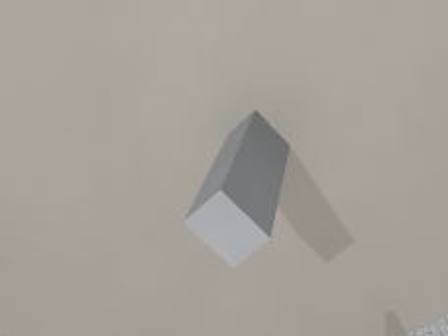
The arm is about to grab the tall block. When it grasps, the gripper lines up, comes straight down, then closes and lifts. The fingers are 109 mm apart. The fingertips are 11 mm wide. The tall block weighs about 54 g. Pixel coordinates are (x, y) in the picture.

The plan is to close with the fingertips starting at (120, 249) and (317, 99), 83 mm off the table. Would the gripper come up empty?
No.
